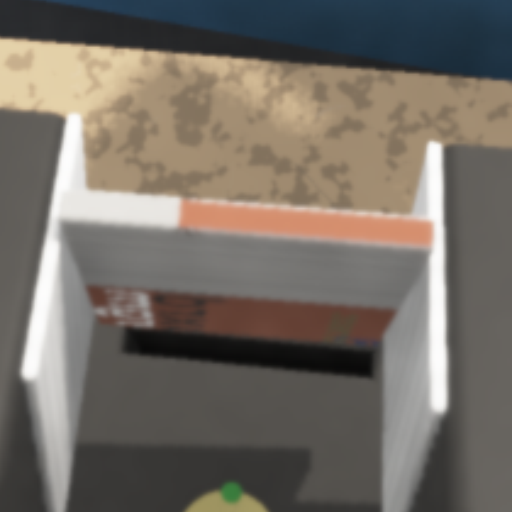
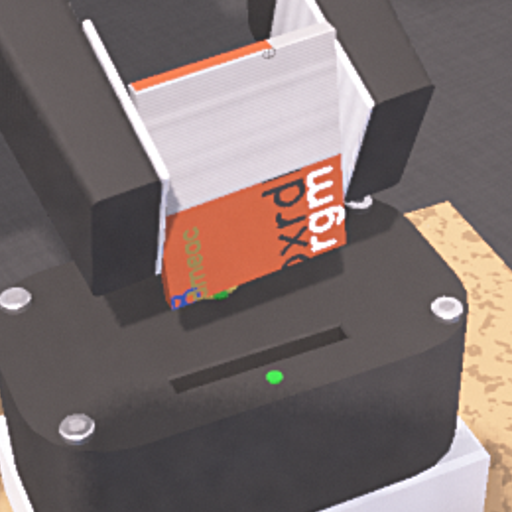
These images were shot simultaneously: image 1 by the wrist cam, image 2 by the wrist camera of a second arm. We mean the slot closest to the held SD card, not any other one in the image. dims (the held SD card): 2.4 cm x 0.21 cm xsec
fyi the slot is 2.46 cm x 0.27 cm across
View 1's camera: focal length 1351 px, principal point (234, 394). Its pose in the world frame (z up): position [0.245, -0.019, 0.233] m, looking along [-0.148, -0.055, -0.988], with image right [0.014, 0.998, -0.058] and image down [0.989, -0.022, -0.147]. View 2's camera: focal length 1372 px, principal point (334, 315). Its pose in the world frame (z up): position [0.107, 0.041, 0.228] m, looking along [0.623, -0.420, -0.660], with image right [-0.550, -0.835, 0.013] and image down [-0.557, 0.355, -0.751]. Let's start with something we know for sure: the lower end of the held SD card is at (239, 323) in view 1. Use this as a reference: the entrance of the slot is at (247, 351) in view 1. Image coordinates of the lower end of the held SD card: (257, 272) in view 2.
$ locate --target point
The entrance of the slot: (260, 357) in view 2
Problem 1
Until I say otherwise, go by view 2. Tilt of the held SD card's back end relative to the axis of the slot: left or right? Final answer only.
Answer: left
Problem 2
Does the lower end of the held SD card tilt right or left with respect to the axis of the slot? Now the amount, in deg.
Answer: 3 deg right
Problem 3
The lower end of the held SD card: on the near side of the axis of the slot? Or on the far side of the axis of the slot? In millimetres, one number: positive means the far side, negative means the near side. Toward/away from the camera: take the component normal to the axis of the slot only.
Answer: 0.1
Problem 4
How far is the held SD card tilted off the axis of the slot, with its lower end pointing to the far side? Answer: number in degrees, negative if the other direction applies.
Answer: 2
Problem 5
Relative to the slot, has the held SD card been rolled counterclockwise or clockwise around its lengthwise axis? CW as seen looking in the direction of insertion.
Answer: counterclockwise
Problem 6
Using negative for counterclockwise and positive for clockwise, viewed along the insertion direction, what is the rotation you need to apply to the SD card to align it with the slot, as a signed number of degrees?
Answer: +2°
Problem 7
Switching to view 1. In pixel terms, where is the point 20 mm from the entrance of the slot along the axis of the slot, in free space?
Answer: (235, 308)
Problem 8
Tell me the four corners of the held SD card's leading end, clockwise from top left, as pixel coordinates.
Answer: (102, 300), (378, 322), (376, 346), (100, 324)
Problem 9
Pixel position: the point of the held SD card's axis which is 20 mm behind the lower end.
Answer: (243, 265)
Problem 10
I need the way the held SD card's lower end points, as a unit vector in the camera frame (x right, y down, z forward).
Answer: [-0.01, 0.16, 0.99]
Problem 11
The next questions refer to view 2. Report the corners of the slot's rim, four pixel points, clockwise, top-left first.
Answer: (169, 378), (339, 324), (348, 336), (177, 391)
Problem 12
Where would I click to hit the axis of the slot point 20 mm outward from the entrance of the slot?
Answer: (256, 237)
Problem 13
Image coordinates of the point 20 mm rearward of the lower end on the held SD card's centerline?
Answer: (243, 143)
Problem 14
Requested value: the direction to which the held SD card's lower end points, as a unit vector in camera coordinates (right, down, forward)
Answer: [0.04, 0.72, 0.69]
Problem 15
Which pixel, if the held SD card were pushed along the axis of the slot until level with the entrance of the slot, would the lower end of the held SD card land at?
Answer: (260, 356)
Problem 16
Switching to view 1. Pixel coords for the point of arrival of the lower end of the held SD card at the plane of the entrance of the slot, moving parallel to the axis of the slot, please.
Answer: (247, 352)
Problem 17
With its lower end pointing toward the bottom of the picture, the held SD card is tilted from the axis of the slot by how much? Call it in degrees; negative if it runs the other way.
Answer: 1
